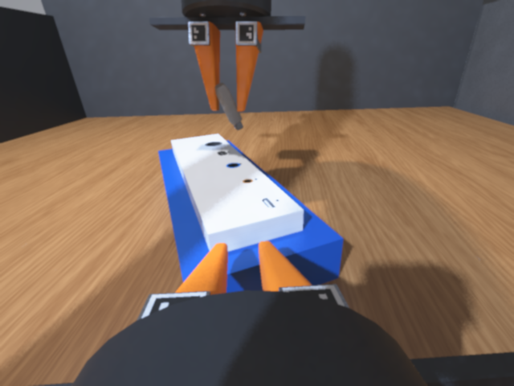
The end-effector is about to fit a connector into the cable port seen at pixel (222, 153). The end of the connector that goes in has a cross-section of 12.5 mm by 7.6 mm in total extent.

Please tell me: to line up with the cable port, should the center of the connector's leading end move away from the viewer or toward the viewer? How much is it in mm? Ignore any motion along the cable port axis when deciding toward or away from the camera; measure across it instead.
Can't tell exactly from this view: probably between 9 mm toward and 5 mm away. I'd look again from closer, or from another side.
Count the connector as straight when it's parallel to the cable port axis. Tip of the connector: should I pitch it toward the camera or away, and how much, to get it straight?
Toward, 12°
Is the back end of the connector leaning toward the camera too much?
Yes
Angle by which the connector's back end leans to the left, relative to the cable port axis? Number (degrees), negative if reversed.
20
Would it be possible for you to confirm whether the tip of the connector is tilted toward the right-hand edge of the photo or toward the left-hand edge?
It is tilted toward the right-hand edge.
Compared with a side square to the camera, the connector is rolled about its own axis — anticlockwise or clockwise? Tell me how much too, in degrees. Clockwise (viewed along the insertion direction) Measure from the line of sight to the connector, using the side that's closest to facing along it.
Hard to tell from this view: somewhere between 2° anticlockwise and 41° anticlockwise. I'd look again from closer, or from another side.
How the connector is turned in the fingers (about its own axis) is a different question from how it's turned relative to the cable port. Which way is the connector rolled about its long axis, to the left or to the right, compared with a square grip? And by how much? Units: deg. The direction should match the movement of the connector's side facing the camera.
Hard to tell from this view: somewhere between 5° right and 43° right. I'd look again from closer, or from another side.
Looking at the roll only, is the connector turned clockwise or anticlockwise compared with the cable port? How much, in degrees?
Unclear from this view: probably between 13° clockwise and 26° anticlockwise. A closer look or another angle would help.
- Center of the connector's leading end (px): [239, 127]
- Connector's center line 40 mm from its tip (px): [221, 90]
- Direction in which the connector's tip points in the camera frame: [0.36, 0.70, 0.62]
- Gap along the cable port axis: 25 mm
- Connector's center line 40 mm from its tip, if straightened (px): [235, 85]
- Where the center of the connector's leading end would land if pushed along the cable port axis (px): [240, 150]
